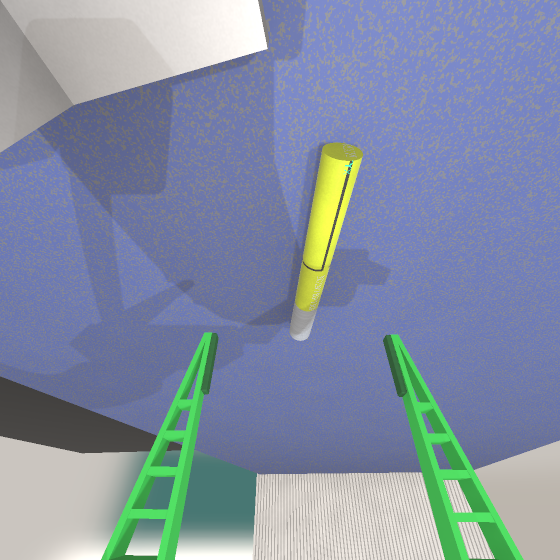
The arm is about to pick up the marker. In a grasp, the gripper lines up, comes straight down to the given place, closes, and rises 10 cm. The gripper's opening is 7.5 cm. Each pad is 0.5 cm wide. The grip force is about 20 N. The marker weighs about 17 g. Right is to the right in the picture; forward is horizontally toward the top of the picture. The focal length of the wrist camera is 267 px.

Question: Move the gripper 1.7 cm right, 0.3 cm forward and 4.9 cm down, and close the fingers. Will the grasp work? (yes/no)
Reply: yes

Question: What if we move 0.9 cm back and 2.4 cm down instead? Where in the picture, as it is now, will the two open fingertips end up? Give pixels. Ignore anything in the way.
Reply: (228, 302) and (368, 304)

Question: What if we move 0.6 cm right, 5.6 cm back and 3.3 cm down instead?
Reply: (248, 332) and (356, 333)

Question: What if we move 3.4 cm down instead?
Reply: (228, 278) and (368, 279)

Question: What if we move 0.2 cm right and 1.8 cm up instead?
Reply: (216, 373) and (399, 375)

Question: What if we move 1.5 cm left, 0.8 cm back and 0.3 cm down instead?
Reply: (190, 338) and (345, 340)

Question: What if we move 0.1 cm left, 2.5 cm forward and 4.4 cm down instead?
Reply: (220, 229) and (374, 231)

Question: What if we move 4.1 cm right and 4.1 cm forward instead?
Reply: (317, 275) and (540, 278)

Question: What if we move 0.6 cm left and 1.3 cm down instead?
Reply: (209, 310) and (364, 312)
